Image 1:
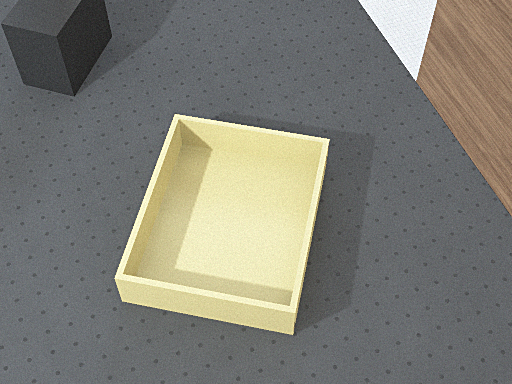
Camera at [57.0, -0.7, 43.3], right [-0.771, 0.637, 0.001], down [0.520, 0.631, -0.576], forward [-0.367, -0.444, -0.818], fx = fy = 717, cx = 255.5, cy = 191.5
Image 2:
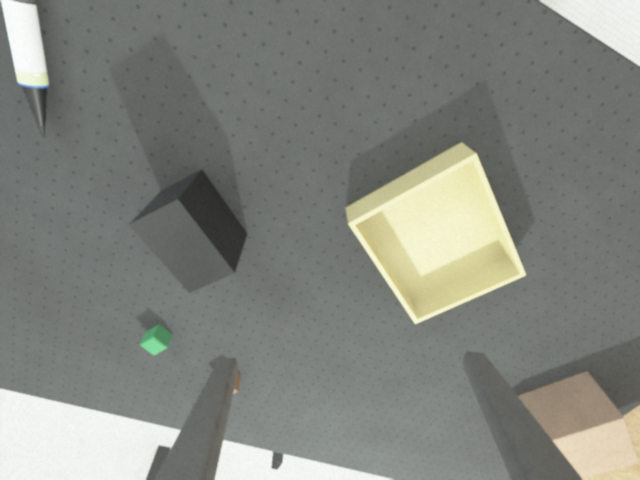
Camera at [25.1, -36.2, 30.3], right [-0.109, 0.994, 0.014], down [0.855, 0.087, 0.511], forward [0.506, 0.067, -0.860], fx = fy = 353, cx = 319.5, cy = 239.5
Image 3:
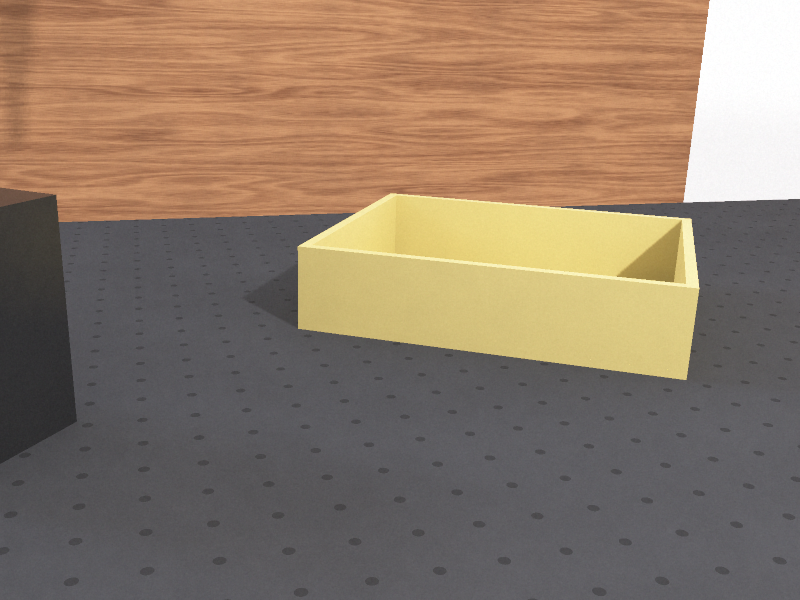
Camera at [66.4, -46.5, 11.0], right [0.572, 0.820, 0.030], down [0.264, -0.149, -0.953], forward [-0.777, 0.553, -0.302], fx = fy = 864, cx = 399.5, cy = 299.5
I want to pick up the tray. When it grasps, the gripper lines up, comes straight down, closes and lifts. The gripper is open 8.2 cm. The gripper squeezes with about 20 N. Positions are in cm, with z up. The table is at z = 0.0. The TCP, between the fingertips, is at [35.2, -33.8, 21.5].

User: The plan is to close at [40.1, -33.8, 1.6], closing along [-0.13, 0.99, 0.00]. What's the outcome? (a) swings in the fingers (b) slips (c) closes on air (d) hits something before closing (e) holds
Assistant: e
